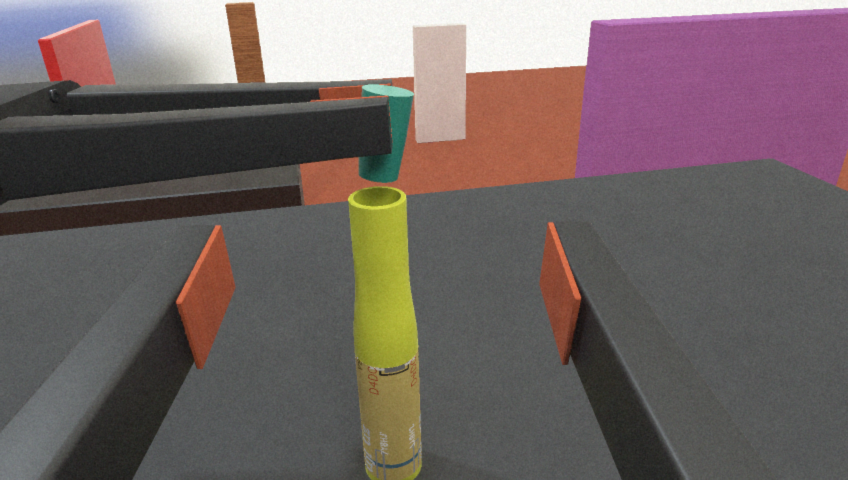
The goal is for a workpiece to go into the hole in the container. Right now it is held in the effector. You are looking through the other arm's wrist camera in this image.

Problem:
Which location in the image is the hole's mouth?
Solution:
(377, 196)

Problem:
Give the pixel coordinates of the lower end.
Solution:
(378, 175)

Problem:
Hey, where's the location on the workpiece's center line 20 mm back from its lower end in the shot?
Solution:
(384, 121)

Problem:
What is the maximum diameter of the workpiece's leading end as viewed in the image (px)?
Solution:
40 px

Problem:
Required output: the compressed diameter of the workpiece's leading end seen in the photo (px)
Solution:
13 px

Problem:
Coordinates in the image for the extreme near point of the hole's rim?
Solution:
(377, 206)

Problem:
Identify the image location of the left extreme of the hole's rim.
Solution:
(353, 198)

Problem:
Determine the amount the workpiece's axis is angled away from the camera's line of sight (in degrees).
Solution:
71°

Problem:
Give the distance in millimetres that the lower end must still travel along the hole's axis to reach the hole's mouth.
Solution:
7.6 mm

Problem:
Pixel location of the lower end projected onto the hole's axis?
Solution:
(375, 177)

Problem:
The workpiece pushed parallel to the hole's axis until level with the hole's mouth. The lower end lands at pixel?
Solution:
(379, 195)

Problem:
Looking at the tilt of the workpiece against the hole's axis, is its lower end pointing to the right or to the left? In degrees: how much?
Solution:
left, 10°

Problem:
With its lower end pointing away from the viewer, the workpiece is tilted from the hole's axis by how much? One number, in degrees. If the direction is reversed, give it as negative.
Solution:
-1

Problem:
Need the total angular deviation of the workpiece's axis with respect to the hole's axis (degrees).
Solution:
10°
